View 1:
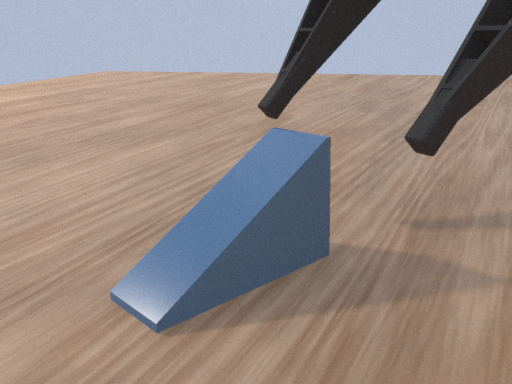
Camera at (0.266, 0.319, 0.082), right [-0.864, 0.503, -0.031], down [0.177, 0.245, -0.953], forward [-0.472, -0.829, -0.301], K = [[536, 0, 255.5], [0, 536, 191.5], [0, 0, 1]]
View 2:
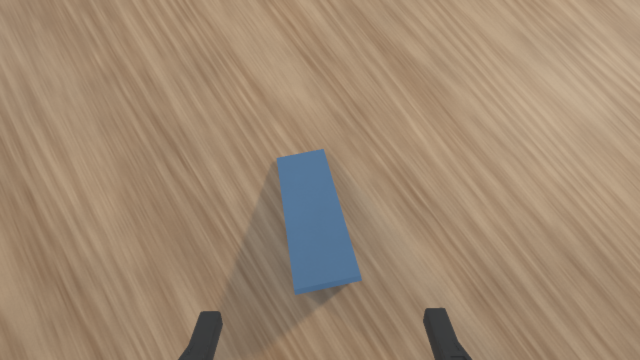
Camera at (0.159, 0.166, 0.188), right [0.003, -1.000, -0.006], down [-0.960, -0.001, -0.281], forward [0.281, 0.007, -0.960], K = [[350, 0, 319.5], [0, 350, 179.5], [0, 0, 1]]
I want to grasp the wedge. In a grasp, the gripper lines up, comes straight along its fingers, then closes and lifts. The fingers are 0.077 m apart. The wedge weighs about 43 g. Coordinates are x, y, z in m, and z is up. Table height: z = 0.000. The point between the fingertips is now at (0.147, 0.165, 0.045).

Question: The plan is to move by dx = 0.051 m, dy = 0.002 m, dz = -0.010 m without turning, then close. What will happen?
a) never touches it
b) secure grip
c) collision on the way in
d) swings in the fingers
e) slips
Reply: a

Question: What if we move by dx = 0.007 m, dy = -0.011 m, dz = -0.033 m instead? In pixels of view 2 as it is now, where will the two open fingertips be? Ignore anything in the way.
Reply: (264, 296) and (426, 294)
